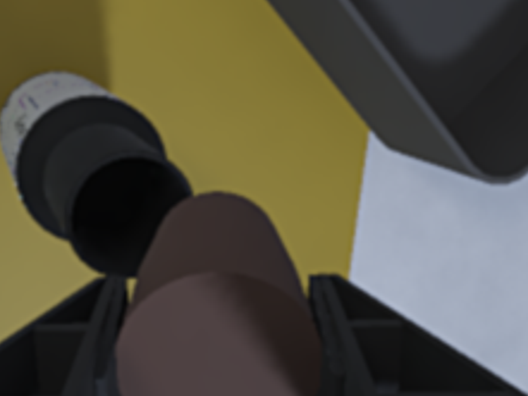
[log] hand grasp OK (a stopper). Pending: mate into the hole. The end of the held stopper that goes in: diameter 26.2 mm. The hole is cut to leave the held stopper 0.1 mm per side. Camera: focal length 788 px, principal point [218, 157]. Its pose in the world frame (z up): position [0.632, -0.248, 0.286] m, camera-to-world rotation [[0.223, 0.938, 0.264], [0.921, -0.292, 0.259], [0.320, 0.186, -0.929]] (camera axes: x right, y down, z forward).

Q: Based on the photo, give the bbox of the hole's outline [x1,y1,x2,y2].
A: [71, 156, 190, 274]

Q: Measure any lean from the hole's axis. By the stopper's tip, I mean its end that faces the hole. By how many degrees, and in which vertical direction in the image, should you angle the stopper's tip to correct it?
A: 7° down

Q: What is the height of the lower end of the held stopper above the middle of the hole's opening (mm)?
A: 34.5 mm

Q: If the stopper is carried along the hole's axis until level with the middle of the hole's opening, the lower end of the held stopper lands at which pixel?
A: [167, 202]

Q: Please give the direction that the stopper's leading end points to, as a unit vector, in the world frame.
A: [-0.04, 0.33, -0.94]

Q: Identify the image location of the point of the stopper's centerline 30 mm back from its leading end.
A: [218, 338]

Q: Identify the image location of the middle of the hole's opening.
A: [132, 216]

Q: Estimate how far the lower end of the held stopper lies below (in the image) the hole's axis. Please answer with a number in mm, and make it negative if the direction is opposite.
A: -2.4

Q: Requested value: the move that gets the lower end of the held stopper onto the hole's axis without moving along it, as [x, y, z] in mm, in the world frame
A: [0.5, -8.2, 0.0]

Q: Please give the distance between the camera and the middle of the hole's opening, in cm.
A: 17.2 cm

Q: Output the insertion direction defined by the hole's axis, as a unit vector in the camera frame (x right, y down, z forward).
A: [-0.32, -0.19, 0.93]

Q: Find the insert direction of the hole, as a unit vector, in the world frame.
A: [0.00, 0.00, -1.00]

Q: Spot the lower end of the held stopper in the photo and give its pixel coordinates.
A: [217, 248]

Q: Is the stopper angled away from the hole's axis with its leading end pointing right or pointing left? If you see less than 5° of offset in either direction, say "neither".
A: Right
